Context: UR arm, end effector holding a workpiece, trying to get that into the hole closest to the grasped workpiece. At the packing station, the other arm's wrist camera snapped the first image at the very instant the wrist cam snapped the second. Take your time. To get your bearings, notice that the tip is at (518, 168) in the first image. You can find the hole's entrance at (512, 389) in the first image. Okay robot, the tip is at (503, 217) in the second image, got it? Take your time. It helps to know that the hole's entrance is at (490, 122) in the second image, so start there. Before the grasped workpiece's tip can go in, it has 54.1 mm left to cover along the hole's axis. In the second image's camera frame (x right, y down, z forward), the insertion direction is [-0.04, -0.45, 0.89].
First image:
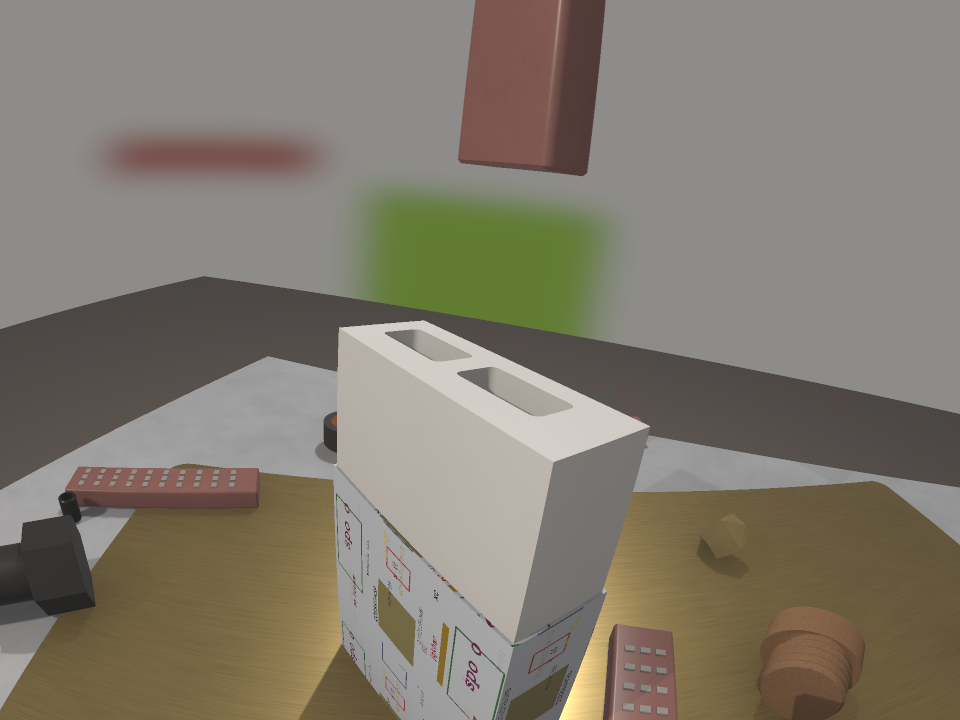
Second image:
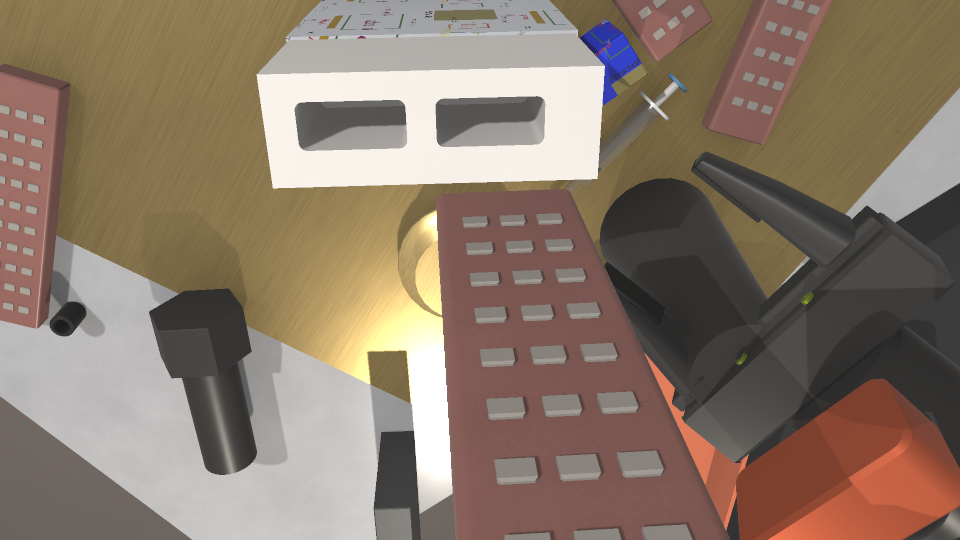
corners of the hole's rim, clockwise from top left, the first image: (453, 372), (494, 366), (577, 407), (535, 418)
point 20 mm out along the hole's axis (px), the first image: (523, 312)
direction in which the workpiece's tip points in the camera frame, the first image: [-0.10, 0.93, 0.34]
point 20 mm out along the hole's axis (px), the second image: (495, 143)
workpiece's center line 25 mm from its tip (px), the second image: (516, 269)
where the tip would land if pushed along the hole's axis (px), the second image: (489, 145)
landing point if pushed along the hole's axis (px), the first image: (490, 392)
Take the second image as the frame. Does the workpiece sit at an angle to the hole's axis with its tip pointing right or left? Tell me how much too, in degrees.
1 degree left
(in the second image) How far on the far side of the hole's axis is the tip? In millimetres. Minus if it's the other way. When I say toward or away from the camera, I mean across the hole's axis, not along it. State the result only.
6.8
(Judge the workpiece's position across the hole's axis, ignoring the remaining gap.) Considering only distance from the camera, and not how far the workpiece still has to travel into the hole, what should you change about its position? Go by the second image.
Move it closer to the camera
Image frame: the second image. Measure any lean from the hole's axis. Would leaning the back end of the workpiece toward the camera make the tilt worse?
No
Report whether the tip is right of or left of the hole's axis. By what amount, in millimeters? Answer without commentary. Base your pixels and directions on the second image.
1.8 mm left
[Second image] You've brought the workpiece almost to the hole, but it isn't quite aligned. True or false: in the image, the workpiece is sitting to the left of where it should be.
True
